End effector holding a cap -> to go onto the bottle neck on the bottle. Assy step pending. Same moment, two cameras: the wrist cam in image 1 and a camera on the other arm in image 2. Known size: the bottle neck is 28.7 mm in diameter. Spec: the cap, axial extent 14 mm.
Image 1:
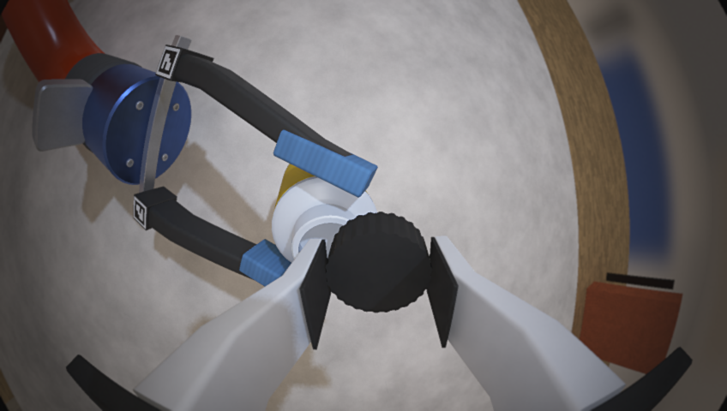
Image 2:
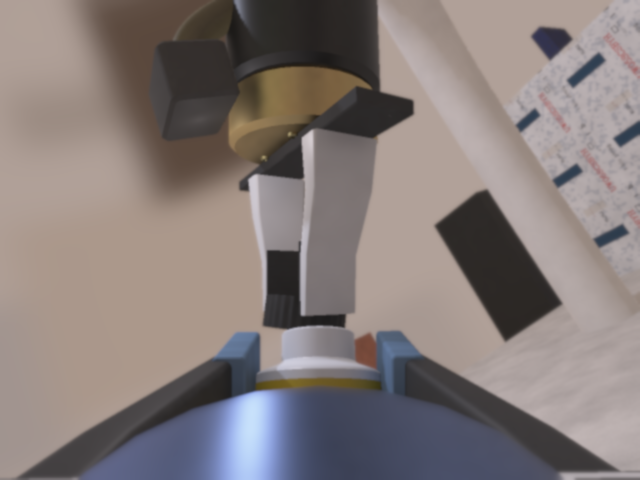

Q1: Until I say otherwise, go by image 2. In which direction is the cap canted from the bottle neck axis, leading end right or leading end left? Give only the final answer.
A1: left
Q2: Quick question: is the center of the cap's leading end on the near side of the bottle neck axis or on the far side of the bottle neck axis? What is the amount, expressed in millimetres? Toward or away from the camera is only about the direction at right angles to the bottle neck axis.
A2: 17.0 mm to the far side
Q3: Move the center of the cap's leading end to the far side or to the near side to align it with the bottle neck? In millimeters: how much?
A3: 17.0 mm to the near side
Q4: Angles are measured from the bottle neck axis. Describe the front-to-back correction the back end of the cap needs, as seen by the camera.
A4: Leaning away from the camera
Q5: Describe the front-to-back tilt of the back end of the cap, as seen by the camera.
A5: Leaning toward the camera
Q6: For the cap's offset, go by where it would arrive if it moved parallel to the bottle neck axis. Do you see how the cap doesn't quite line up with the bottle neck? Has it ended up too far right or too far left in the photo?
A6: It's ended up too far left.
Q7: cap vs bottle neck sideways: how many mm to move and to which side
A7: 6.2 mm, right
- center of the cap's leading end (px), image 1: (378, 254)
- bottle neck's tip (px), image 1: (329, 250)
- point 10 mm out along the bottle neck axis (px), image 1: (332, 265)
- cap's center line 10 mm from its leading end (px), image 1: (378, 271)
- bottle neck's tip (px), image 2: (318, 333)
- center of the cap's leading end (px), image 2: (303, 330)
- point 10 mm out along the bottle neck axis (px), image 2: (318, 308)
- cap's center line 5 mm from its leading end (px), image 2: (304, 319)
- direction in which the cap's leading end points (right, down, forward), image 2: [-0.11, 0.98, -0.19]
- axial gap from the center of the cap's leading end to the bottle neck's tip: 4.6 mm
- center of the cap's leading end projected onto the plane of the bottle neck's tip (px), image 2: (303, 341)
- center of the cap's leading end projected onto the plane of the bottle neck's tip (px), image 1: (375, 247)
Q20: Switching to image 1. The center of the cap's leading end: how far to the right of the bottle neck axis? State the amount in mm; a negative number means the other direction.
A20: 17.3
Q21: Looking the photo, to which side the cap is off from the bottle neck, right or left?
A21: Right
